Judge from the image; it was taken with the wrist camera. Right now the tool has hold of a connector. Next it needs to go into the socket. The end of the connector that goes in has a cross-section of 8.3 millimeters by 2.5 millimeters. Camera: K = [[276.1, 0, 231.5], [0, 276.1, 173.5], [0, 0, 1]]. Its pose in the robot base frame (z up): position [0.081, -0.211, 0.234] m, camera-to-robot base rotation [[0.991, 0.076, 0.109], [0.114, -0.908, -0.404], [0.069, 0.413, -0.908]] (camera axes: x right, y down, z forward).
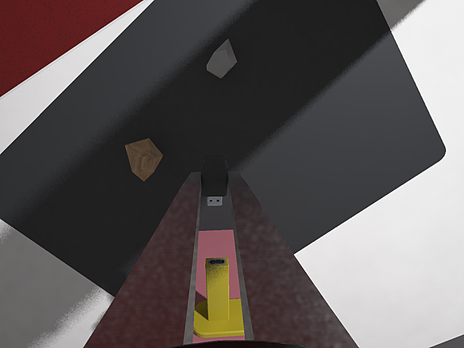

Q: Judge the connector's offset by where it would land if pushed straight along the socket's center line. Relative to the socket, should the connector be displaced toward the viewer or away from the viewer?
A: Away from the viewer

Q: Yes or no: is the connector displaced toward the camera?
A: Yes

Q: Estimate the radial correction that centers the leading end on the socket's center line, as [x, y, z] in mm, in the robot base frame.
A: [0.6, 0.1, -3.0]

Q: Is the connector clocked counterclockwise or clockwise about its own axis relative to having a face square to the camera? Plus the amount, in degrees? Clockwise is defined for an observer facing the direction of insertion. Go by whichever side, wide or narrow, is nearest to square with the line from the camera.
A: 0.9° counterclockwise

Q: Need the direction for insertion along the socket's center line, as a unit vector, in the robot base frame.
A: [0.11, -0.99, 0.00]

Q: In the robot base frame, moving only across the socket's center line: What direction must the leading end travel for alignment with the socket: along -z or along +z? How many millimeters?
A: 3.0 mm -z

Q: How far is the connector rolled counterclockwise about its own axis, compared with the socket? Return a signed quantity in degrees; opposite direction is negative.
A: 0.0

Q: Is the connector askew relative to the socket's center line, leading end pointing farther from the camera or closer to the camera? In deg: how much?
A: 3.2° farther

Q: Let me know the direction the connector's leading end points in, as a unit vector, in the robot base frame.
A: [0.08, -0.99, -0.06]
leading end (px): [214, 204]
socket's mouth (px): [217, 261]
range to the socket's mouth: 17.7 cm
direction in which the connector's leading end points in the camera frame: [-0.03, 0.89, 0.46]
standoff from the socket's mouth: 42.1 mm
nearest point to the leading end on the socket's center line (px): [215, 201]
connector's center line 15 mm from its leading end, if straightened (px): [213, 179]
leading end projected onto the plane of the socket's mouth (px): [216, 265]
